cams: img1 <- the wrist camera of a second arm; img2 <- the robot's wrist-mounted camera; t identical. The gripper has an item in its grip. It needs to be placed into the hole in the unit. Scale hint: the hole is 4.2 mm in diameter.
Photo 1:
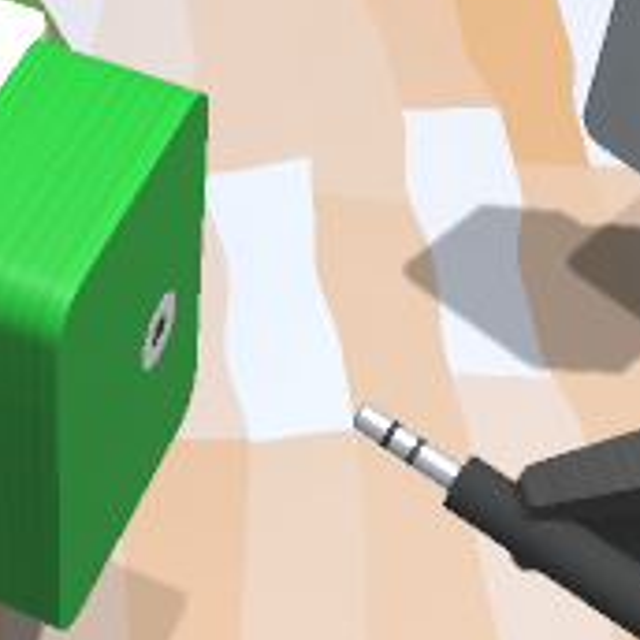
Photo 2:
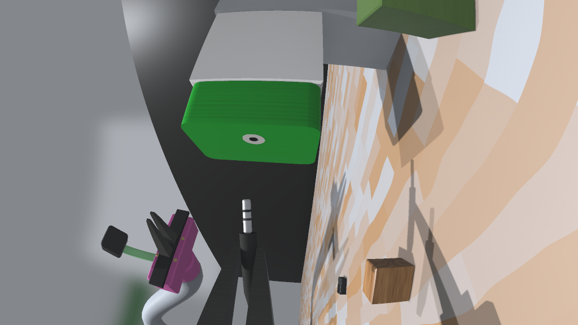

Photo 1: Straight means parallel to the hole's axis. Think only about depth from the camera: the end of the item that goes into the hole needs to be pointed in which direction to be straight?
Toward the camera
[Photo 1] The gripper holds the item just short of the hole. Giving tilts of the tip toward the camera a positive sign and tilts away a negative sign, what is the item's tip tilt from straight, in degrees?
-3°
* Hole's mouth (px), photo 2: (253, 139)
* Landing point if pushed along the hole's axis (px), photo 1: (155, 336)
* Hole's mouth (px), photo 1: (159, 330)
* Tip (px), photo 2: (246, 199)
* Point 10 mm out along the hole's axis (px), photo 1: (233, 358)
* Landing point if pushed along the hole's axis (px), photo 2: (254, 140)
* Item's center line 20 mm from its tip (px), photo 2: (248, 247)
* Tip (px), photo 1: (358, 413)
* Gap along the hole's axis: 26.7 mm
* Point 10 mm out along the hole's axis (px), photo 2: (250, 160)
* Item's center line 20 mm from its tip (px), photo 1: (503, 510)
